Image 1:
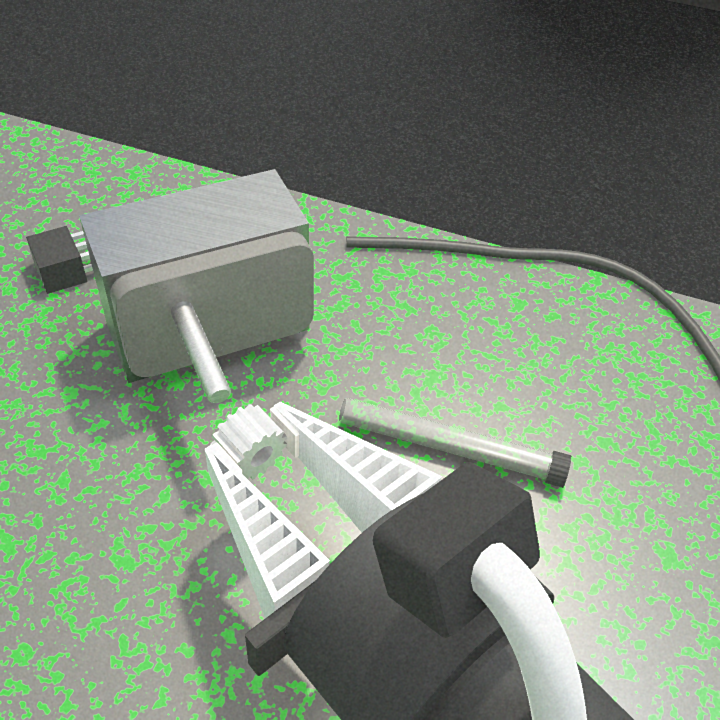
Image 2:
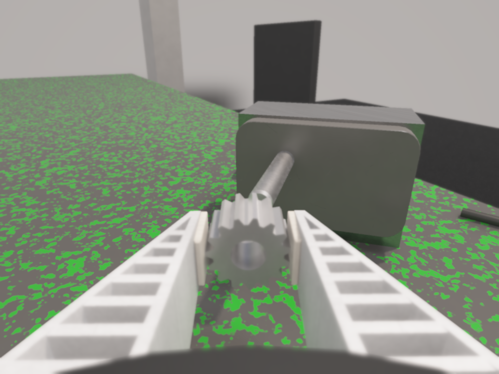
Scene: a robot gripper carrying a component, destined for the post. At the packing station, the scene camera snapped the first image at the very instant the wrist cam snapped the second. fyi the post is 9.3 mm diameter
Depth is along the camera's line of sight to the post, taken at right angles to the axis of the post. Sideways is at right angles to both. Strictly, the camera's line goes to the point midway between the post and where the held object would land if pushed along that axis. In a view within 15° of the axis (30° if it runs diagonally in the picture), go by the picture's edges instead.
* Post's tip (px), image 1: [220, 396]
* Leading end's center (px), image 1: [236, 429]
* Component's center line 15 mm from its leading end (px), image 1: [261, 456]
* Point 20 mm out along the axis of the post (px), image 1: [237, 435]
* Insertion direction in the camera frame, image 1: [-0.41, -0.70, 0.59]
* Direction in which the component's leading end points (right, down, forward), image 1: [-0.65, -0.60, 0.46]
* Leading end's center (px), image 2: [248, 226]
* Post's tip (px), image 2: [259, 202]
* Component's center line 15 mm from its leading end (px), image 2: [248, 255]
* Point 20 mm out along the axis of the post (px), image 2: [243, 230]
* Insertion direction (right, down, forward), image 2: [0.28, -0.38, 0.88]
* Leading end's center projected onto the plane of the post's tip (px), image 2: [261, 202]
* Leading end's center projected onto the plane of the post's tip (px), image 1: [221, 395]
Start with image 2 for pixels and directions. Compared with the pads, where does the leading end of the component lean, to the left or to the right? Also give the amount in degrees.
0 deg
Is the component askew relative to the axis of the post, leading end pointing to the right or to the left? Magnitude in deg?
Left, 15 deg
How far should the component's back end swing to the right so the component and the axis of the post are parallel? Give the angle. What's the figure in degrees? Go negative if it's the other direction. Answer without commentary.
-15
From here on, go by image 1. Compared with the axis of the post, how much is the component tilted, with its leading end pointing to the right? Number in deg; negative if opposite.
-16
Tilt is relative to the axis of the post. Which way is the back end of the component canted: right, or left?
It's canted right.
